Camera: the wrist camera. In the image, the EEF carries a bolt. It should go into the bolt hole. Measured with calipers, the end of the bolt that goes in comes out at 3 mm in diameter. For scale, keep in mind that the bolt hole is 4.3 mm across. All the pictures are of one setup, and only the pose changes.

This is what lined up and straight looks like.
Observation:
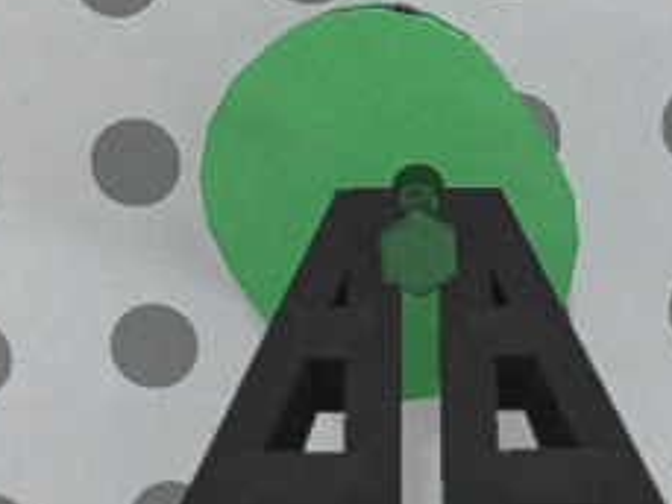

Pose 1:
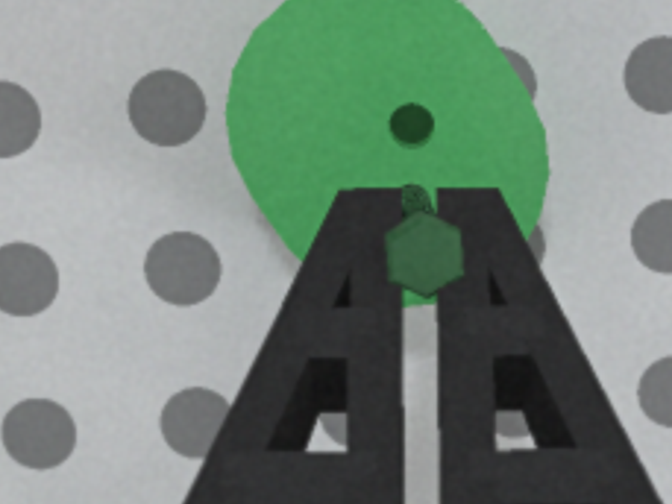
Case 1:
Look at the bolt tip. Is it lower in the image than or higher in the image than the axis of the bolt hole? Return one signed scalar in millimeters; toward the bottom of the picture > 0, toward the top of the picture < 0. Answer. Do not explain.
2.3
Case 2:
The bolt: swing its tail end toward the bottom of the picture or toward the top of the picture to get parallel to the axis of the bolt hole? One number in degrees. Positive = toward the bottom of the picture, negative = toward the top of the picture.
0
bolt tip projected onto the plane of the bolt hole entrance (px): (412, 150)

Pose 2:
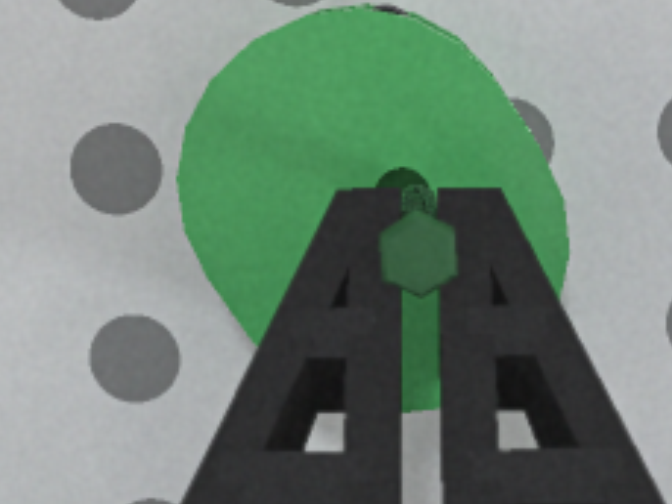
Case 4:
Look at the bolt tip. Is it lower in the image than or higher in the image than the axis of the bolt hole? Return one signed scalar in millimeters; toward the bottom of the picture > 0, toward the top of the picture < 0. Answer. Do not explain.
0.3
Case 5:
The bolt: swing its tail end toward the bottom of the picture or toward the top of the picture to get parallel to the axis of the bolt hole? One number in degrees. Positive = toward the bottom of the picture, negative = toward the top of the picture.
-1
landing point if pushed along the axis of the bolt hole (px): (418, 199)

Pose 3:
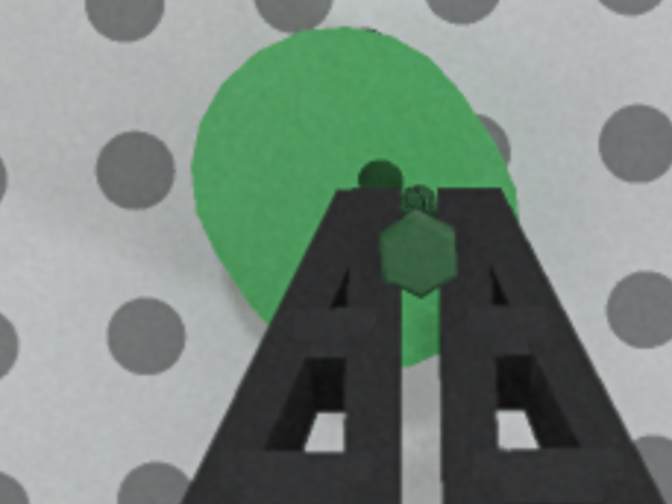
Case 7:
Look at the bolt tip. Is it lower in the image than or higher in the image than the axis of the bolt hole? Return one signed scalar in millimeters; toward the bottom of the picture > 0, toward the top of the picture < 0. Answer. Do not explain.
-0.2
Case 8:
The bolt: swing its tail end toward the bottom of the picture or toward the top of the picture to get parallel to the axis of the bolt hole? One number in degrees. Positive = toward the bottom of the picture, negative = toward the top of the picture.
-6
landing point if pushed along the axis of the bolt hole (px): (418, 181)

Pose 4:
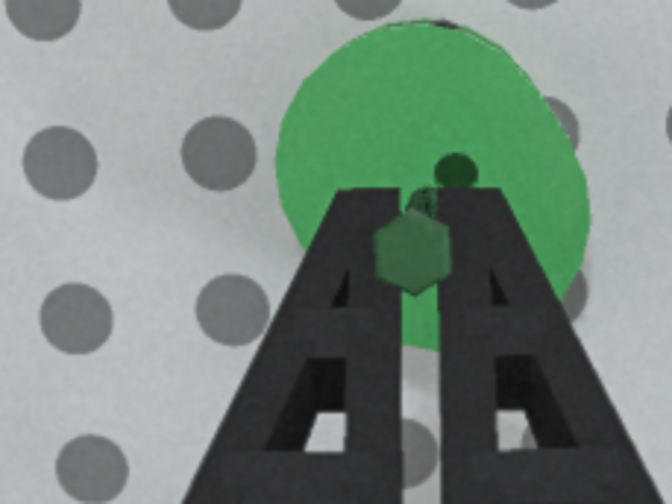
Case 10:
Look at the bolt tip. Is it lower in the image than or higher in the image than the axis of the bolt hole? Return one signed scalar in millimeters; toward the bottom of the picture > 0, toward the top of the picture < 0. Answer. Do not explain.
-2.0
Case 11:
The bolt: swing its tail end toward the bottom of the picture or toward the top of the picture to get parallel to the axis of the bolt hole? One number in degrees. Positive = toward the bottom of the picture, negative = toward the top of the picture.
0
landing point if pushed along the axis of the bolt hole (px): (437, 154)

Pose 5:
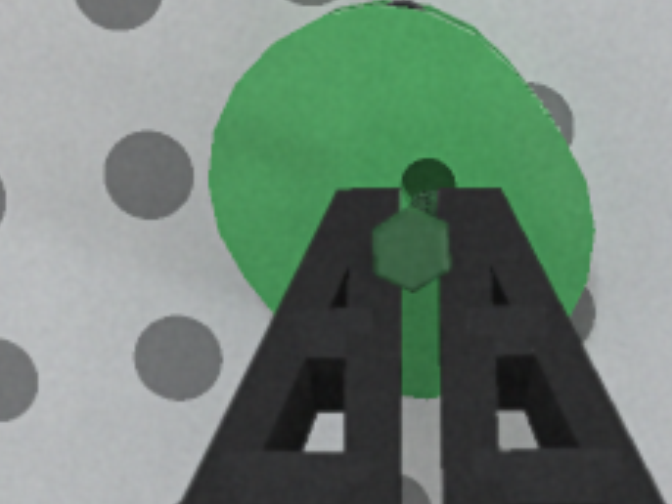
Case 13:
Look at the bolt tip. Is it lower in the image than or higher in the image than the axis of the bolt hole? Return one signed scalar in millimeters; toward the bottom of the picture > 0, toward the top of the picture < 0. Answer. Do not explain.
1.1
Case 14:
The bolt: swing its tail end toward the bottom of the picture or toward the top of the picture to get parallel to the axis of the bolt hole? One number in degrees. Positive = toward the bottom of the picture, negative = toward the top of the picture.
2
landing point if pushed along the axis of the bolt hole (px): (430, 198)

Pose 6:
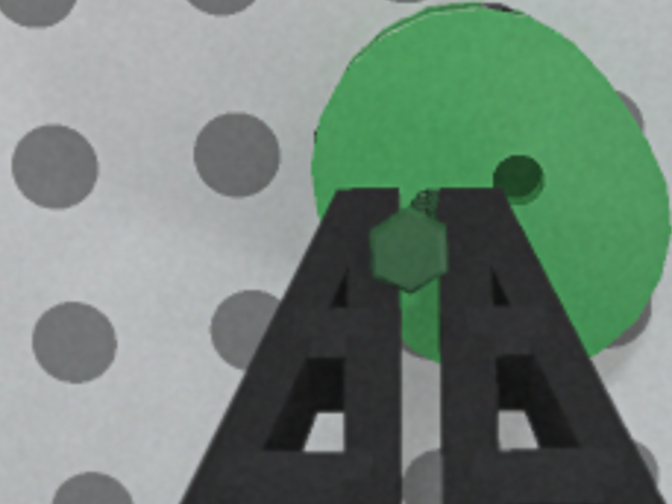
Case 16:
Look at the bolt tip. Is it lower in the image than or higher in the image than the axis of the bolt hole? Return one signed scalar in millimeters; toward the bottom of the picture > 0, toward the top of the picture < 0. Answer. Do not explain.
0.2
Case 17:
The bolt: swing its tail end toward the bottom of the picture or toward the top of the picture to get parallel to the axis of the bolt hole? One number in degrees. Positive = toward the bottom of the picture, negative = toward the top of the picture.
2
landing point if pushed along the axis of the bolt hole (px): (429, 182)

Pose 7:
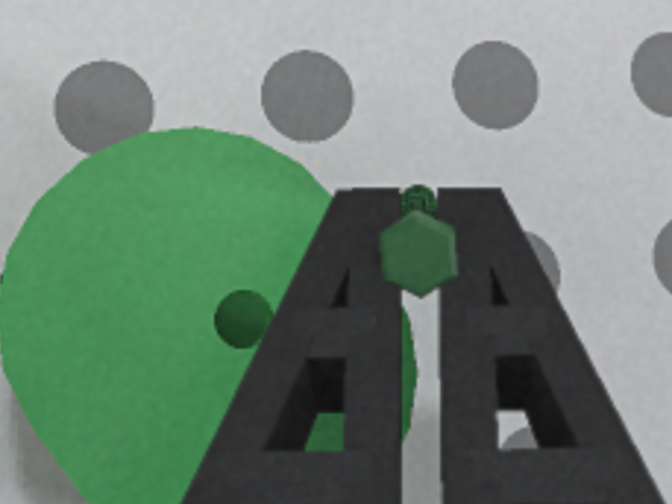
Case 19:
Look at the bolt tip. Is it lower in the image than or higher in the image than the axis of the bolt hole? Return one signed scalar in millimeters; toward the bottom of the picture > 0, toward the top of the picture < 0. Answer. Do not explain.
-8.8
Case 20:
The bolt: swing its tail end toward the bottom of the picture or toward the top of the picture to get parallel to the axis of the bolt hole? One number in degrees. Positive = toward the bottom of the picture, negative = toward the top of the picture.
-17
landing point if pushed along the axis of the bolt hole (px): (416, 203)
